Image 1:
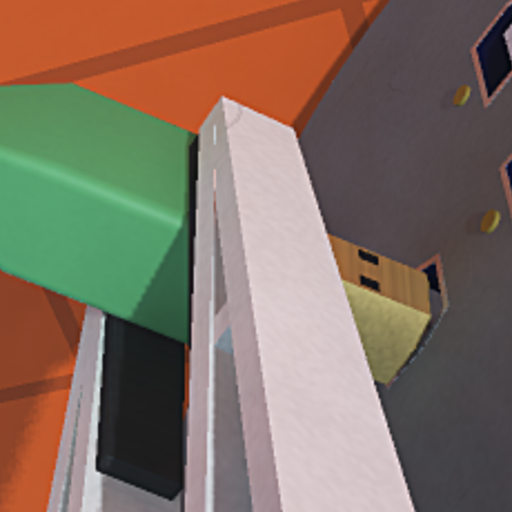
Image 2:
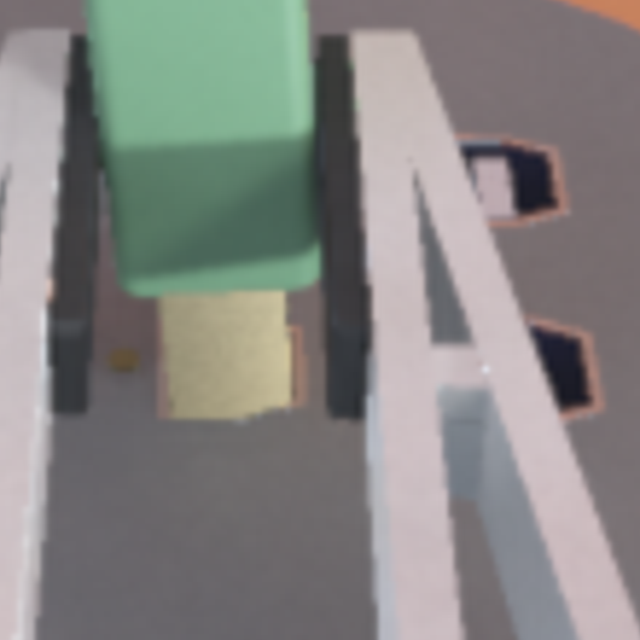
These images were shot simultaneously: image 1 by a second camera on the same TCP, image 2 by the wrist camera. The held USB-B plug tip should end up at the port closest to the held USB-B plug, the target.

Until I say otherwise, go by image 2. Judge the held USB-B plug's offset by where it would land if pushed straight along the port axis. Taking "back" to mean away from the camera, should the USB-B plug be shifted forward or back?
back
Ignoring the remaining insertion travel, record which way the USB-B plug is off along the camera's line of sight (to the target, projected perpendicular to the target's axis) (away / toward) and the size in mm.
Toward, 1.8 mm
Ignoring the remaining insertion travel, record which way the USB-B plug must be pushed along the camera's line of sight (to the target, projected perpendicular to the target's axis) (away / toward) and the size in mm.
Away, 1.8 mm
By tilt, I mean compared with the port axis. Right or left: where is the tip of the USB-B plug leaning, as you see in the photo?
right
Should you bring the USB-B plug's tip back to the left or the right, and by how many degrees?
The left, 4°
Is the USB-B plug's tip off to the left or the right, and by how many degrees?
The right, 4°
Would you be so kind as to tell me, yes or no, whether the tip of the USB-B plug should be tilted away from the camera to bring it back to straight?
Yes
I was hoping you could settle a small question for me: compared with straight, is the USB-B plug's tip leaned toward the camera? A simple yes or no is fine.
Yes
